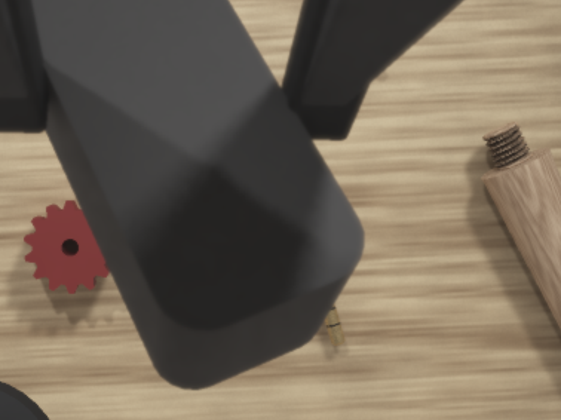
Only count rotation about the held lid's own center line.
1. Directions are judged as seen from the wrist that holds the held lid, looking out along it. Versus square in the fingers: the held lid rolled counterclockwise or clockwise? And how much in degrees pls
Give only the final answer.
Counterclockwise, 25 degrees

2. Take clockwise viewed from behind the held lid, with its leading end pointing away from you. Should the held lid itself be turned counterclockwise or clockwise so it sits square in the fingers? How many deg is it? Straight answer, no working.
Clockwise, 25 degrees

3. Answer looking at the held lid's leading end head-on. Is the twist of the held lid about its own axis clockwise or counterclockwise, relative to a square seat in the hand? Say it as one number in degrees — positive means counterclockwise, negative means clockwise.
-25
